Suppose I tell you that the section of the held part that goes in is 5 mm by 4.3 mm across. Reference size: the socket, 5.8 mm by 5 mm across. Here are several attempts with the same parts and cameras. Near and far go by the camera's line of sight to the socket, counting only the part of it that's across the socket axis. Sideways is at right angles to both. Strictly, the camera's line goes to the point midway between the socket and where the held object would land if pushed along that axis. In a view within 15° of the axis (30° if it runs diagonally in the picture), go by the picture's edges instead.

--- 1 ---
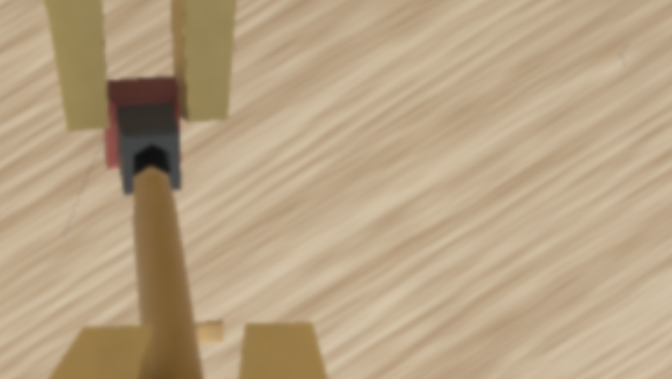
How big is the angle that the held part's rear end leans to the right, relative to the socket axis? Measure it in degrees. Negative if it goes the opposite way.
-2.4
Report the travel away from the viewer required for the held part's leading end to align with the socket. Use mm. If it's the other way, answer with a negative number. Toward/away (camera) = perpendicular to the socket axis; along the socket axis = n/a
+2.9
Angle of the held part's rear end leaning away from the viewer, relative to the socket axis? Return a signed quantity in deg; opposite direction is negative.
-0.5
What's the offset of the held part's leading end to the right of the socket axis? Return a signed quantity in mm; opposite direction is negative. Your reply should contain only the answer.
-0.8
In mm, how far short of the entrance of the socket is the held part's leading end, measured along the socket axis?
15.1 mm

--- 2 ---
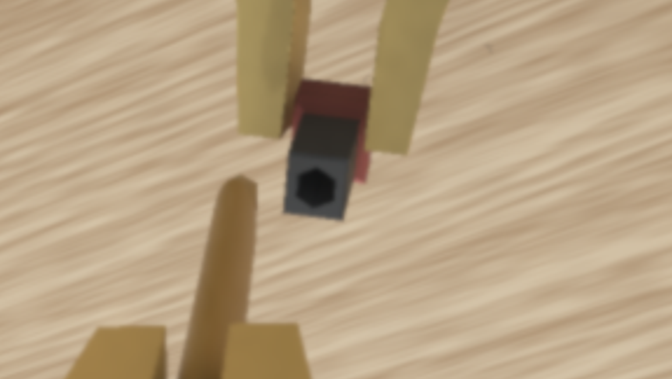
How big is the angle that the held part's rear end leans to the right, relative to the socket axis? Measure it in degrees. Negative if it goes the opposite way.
+5.4
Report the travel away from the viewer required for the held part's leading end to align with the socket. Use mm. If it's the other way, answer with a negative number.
-3.7
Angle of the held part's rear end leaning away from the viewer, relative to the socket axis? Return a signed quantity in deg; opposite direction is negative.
-7.7
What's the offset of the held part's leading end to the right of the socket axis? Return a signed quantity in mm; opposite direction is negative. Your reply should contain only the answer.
-8.5
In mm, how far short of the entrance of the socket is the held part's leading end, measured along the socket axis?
1.0 mm

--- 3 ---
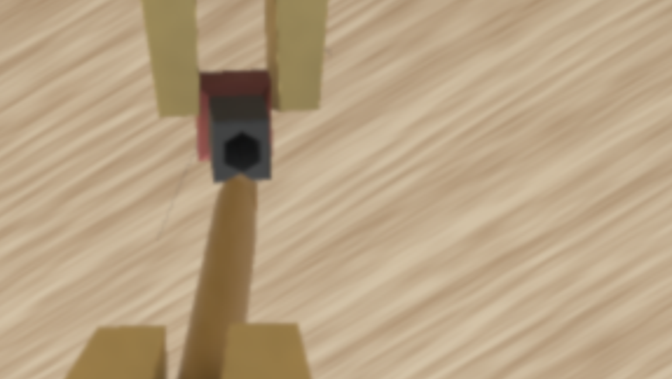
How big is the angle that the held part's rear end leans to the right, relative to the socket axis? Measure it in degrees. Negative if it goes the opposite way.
-7.2
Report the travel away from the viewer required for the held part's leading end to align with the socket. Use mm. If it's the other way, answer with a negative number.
-1.1
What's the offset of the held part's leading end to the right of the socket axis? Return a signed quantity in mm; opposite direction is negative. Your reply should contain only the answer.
-1.3
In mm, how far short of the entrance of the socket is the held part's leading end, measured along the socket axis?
12.1 mm

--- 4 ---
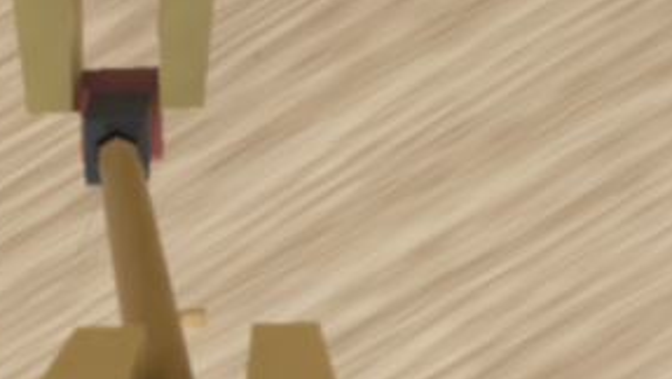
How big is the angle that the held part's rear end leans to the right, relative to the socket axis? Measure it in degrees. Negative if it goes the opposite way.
+8.0
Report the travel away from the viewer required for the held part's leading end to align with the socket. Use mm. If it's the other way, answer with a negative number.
0.0
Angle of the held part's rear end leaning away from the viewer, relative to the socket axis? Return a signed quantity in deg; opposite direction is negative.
+6.2
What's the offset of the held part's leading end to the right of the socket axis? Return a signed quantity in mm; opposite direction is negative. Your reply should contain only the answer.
+0.2
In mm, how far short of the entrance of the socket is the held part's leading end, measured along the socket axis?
1.4 mm

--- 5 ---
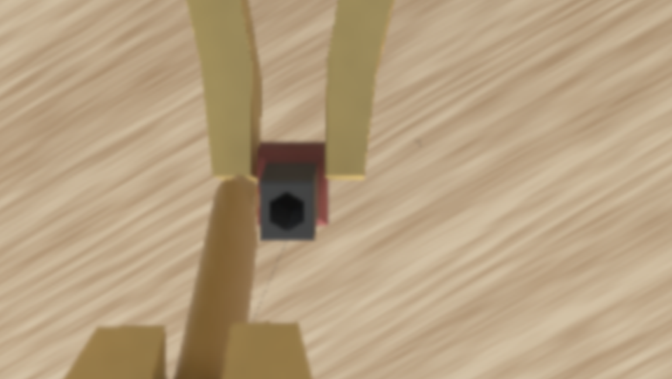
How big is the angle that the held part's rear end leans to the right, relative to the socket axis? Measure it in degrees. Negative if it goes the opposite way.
+2.0
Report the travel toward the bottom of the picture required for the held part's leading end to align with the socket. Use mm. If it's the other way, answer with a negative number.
+7.4
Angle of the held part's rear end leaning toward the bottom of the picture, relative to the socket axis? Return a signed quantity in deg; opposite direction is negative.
+7.1
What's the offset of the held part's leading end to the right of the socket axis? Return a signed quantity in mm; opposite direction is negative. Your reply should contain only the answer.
-4.5
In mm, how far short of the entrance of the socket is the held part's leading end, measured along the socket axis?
Can't tell exactly when looking along the axis: roughly 9 to 29 mm. A side view would settle it.

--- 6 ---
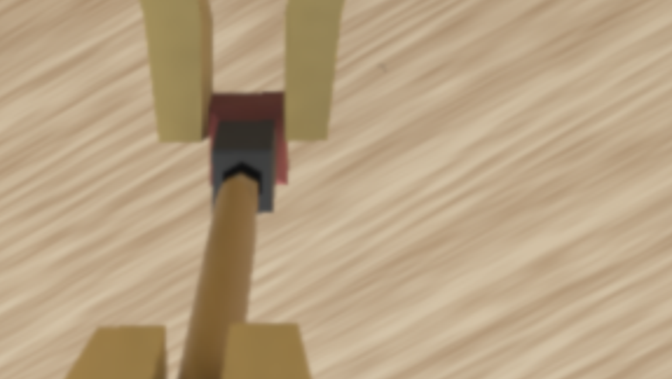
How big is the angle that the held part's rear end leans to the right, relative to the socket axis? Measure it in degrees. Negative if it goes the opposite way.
0.0
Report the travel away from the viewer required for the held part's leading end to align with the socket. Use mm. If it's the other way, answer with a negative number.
0.0
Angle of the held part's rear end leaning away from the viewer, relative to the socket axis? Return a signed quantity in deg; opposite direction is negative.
0.0
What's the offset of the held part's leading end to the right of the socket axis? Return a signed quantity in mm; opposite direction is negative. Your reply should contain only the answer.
0.0
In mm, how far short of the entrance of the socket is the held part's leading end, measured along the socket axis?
3.5 mm

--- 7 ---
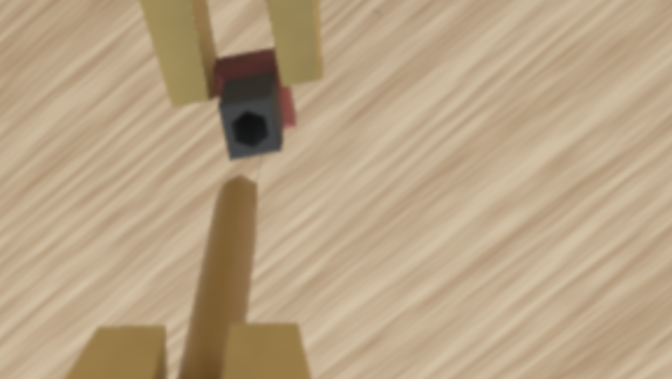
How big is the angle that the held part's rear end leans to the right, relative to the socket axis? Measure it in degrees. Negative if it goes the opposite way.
-0.3
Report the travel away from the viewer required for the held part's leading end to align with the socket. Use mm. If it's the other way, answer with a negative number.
+0.2
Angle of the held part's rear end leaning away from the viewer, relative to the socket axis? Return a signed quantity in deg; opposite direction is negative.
-1.0
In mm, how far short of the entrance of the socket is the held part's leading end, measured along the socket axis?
25.6 mm

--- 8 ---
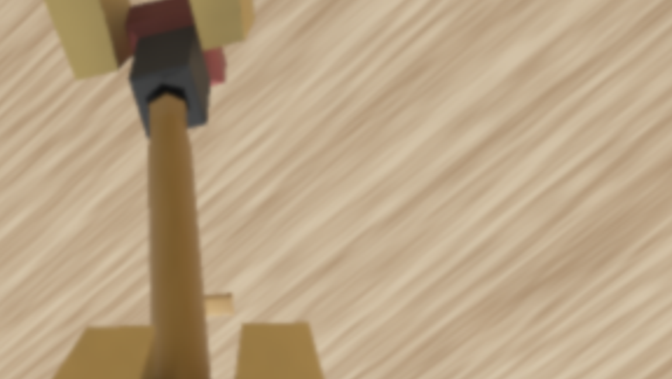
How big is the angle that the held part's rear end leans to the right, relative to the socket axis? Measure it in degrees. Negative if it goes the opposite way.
+5.3
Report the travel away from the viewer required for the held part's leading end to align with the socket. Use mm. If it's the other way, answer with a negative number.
+0.1
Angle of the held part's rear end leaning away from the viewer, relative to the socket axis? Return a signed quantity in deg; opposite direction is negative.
+0.7
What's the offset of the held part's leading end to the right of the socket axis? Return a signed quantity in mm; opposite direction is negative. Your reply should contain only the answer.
+0.1
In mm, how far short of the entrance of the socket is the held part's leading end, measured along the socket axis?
2.6 mm
